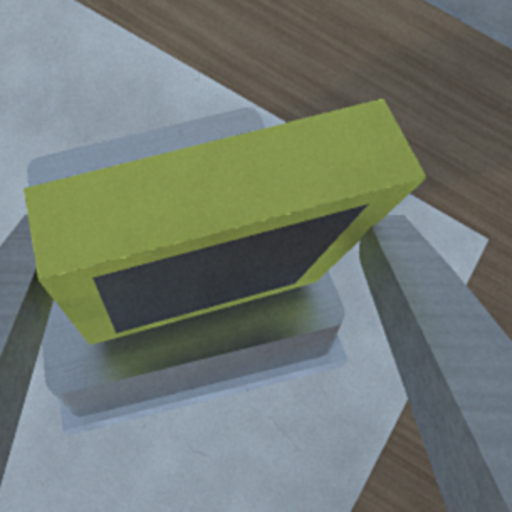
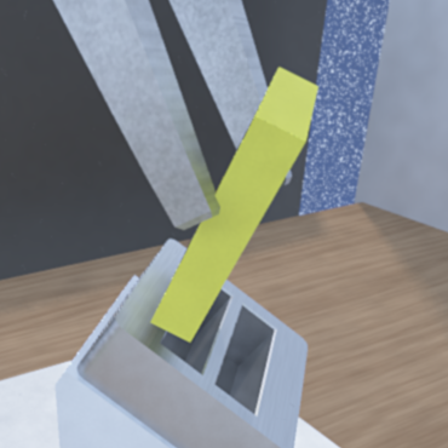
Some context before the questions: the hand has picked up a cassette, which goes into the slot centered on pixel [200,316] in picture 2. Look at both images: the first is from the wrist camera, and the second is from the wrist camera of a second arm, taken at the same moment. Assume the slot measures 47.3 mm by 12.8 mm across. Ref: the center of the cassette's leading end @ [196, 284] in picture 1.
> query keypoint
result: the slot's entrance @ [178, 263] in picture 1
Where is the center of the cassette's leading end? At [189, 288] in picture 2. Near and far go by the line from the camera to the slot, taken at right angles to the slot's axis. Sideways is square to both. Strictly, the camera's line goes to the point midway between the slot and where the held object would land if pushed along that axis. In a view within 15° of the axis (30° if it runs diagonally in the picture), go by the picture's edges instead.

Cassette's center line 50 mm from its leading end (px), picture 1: [220, 194]
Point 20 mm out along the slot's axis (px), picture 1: [170, 219]
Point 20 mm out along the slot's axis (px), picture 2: [245, 265]
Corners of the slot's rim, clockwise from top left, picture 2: [199, 270], [232, 295], [202, 373], [161, 343]
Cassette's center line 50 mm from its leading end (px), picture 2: [281, 116]
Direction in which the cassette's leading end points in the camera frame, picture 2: [-0.35, 0.70, 0.63]
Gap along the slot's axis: 6 mm
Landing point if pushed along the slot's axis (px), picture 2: [177, 303]
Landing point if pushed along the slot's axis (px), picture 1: [198, 296]
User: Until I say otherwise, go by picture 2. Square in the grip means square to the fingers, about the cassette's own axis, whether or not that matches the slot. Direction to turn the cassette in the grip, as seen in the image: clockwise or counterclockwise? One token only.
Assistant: clockwise
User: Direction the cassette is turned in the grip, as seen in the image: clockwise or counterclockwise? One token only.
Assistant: counterclockwise
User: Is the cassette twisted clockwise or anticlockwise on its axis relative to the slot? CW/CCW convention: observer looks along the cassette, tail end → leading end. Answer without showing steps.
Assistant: Anticlockwise
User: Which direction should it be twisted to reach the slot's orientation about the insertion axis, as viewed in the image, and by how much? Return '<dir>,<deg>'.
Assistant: clockwise,2
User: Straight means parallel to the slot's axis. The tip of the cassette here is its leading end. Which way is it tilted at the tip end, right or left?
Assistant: right
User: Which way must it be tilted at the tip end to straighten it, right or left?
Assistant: left
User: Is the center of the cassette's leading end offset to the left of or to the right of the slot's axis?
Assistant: Left
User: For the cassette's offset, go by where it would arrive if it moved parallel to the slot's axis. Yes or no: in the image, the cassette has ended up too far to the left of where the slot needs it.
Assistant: Yes
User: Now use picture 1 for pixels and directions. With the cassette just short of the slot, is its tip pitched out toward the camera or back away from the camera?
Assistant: Back away from the camera
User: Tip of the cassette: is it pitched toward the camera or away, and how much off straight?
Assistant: Away, 10°
